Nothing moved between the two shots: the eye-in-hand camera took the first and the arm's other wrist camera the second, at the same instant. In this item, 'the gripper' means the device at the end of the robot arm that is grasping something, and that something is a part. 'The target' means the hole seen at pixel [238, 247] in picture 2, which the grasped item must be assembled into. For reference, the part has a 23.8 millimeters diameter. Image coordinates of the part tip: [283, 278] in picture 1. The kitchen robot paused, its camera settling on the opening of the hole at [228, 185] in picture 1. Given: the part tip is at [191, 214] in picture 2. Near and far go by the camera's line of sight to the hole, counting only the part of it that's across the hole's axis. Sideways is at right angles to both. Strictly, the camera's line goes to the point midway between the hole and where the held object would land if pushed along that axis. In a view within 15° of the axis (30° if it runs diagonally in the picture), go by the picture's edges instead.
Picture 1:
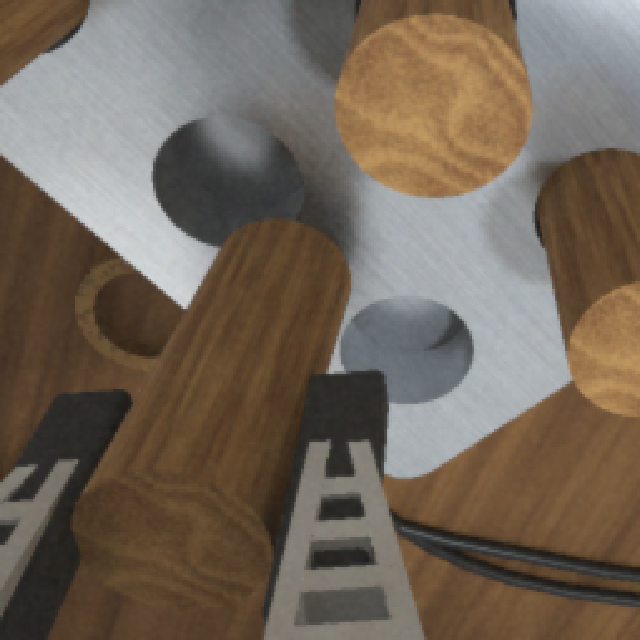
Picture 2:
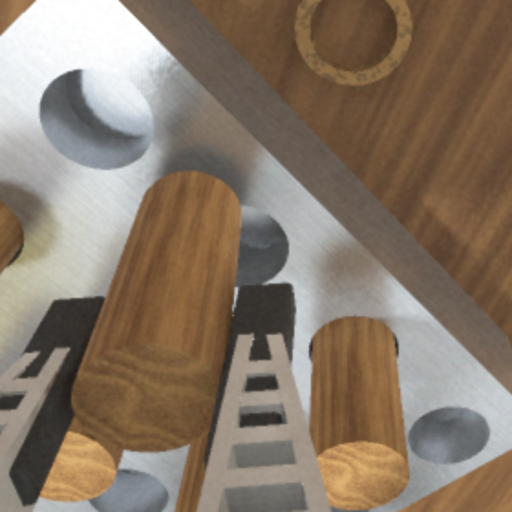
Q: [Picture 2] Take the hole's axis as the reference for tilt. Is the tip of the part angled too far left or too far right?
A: Too far left
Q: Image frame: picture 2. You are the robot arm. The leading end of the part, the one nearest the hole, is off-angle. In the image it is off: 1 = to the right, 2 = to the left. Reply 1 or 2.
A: 2
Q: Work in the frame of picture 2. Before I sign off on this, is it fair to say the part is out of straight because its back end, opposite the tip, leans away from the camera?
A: No
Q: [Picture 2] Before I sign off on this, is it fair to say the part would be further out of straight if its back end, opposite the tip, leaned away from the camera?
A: No
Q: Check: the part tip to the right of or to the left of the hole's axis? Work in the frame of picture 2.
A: Left
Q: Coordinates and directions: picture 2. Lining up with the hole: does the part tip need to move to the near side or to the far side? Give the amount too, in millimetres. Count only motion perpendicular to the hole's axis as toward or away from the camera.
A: Far side, 11.1 mm
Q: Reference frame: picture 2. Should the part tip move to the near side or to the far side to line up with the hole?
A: Far side
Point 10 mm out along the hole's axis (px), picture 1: [215, 213]
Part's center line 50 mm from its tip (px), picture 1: [190, 500]
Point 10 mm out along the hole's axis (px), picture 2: [233, 272]
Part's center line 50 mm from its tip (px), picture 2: [156, 370]
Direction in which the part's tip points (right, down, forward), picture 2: [-0.12, -0.44, 0.89]
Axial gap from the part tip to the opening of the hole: 6.9 mm
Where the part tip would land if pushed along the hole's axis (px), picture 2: [196, 199]
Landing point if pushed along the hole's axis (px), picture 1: [289, 257]
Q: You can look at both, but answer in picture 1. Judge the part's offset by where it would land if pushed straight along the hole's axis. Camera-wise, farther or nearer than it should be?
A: Farther
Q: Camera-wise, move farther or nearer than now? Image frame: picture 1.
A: Nearer
